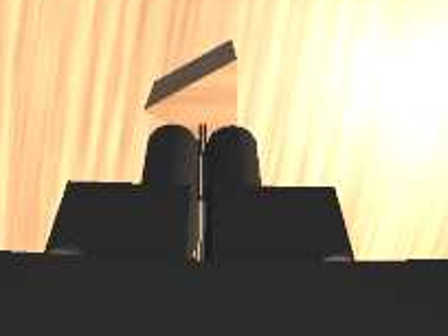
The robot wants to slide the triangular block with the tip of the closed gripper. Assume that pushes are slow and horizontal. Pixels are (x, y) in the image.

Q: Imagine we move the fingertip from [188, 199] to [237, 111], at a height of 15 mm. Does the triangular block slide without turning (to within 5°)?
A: No.
